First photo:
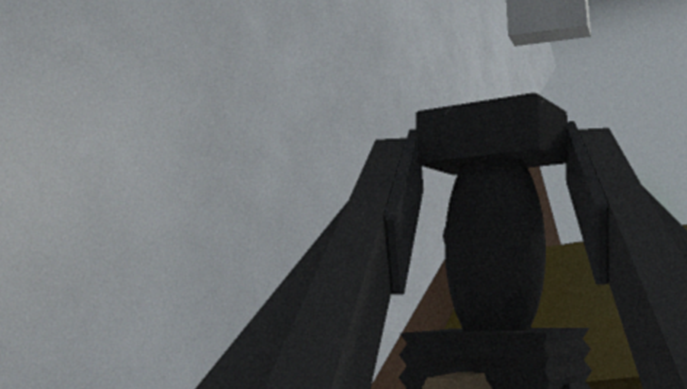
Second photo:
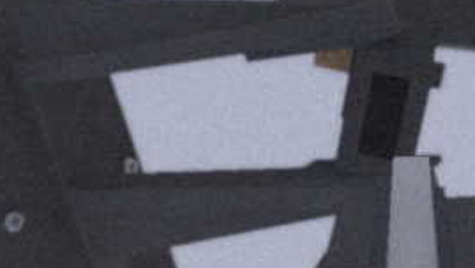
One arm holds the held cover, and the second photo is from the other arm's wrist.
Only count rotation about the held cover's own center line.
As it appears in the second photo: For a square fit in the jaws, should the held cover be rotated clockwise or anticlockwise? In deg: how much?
Anticlockwise, 26°
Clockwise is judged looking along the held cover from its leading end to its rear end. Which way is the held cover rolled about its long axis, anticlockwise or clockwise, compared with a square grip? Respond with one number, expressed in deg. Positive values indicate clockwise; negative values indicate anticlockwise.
26
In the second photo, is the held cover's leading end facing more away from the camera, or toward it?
Toward
